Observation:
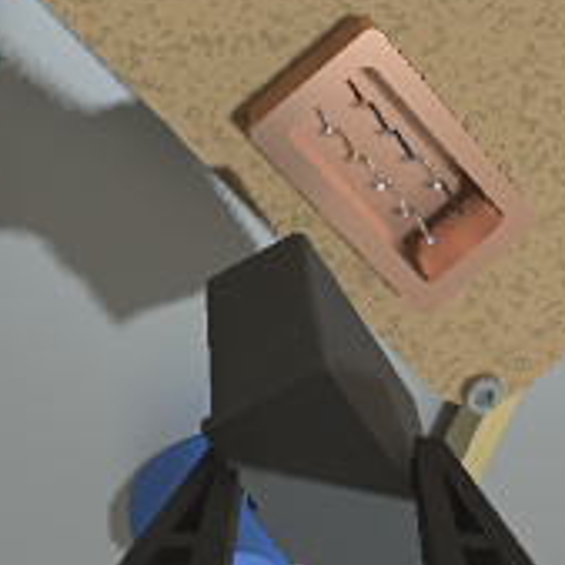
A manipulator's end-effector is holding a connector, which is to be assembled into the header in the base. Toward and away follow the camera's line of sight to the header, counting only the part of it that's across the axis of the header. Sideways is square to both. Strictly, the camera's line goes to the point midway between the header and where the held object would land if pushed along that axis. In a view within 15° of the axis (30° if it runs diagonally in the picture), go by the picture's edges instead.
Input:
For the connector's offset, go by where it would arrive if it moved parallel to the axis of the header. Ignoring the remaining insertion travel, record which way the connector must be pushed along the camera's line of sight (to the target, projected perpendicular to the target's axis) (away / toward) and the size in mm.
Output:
Toward, 9 mm
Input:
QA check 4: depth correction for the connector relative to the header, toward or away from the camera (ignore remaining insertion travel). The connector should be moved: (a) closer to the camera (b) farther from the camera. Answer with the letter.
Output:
a
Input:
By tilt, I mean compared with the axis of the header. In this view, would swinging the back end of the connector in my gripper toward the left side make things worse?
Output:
Yes
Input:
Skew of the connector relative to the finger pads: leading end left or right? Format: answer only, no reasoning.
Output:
left
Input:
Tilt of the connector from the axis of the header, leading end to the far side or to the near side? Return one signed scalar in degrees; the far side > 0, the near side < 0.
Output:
-2
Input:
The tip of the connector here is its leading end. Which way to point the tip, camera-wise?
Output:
Away from the camera.
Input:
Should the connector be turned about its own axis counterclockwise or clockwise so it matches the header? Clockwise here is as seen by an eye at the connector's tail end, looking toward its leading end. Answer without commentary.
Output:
counterclockwise
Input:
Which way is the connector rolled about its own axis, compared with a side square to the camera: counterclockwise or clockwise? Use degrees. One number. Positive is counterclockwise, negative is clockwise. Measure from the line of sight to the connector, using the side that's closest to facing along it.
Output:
21
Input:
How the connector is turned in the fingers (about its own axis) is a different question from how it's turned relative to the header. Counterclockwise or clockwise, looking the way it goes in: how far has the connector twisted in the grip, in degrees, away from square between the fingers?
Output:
counterclockwise, 29 degrees
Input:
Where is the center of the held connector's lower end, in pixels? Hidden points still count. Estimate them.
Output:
[313, 344]
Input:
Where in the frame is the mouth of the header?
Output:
[400, 177]
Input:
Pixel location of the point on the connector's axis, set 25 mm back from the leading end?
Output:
[337, 491]
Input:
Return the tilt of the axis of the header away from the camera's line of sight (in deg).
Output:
31°
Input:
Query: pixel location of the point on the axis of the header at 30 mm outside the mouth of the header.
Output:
[470, 292]
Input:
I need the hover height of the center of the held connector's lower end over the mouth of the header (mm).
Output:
12 mm
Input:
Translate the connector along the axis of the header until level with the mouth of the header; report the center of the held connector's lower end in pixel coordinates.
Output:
[294, 293]
